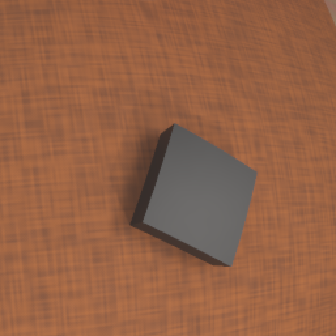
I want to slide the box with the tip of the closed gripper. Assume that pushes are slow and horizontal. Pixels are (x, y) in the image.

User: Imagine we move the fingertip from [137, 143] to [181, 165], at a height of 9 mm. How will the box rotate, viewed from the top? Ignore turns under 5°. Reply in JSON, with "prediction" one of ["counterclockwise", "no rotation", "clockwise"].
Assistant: {"prediction": "clockwise"}
